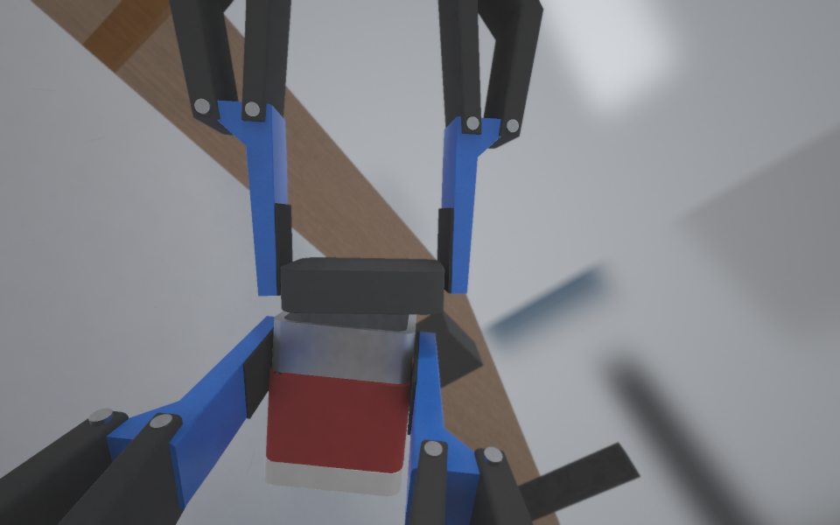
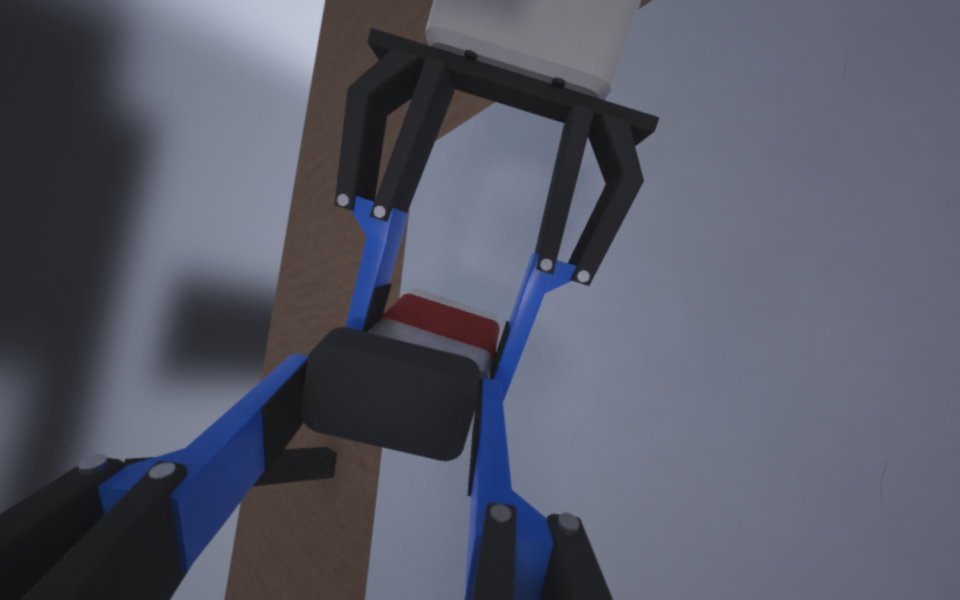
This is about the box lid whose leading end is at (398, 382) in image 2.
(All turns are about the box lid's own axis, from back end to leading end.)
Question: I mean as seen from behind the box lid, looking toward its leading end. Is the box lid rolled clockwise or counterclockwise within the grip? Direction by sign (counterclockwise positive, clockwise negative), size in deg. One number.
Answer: -7

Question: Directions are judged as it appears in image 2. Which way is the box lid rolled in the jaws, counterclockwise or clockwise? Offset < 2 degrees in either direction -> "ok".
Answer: Clockwise

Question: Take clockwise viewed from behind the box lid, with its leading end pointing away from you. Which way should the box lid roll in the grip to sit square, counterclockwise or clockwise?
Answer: Counterclockwise

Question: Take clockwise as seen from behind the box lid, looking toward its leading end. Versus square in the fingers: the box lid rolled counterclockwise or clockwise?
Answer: Clockwise
